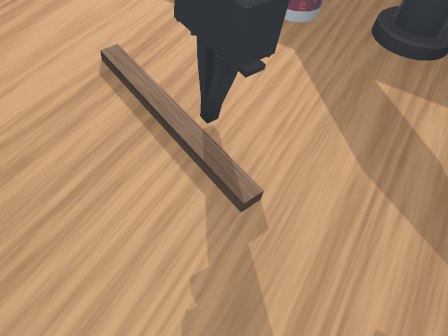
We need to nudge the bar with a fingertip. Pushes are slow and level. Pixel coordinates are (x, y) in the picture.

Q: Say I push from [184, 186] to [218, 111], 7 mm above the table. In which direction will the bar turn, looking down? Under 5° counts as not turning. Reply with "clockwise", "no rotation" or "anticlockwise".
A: anticlockwise
